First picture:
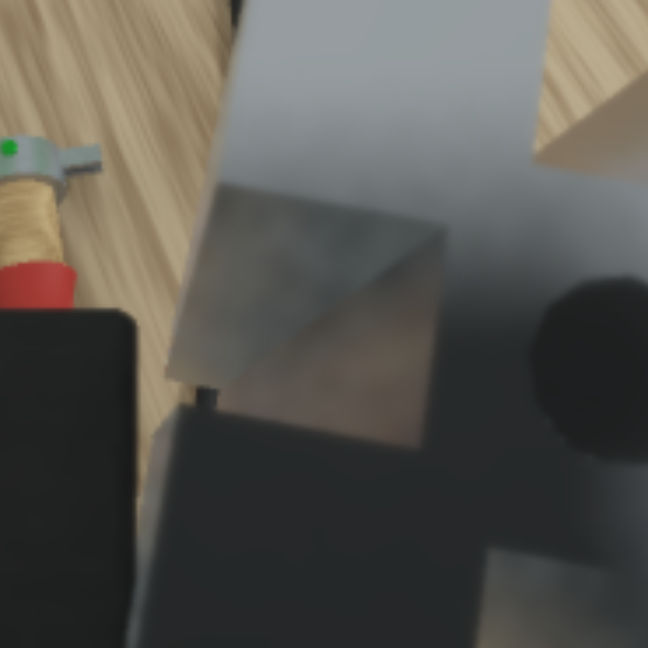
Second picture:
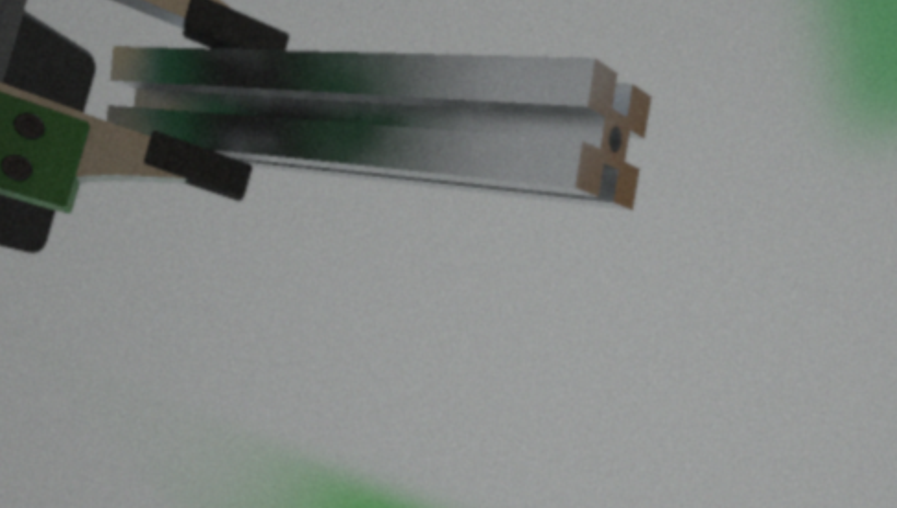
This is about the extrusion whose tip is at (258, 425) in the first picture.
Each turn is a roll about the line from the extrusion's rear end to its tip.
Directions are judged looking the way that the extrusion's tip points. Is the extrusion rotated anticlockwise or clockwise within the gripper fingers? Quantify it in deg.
Clockwise, 11°
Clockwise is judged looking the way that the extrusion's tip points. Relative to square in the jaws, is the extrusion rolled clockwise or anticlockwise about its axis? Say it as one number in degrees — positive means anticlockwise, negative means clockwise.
-11
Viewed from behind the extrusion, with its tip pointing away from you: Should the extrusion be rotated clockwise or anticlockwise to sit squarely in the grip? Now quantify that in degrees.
Anticlockwise, 11°
